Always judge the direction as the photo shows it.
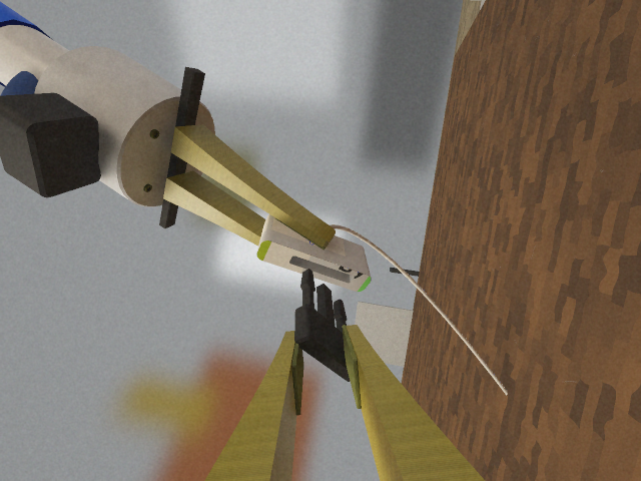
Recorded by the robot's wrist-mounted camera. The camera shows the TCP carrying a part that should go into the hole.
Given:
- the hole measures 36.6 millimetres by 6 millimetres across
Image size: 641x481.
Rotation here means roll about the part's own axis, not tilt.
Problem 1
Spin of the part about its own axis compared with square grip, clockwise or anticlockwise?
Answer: Anticlockwise
